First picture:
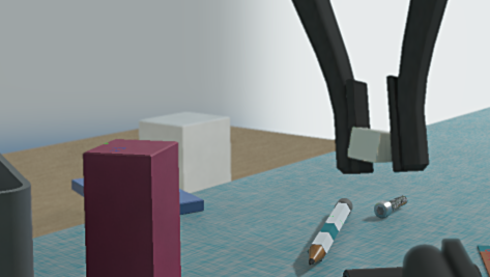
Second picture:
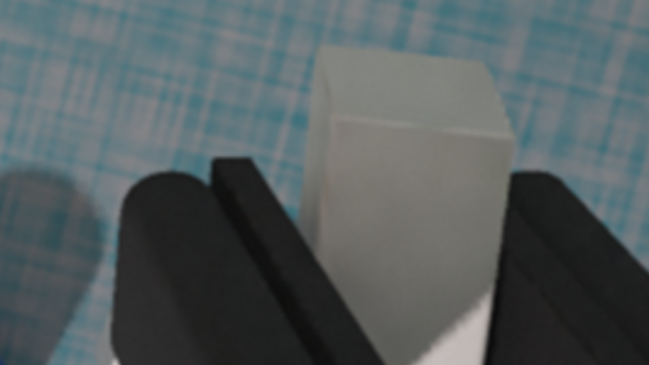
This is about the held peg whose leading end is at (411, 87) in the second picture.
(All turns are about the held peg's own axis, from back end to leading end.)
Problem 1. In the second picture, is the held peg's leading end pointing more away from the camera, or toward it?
toward

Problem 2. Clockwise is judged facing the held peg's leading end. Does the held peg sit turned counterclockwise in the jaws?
no
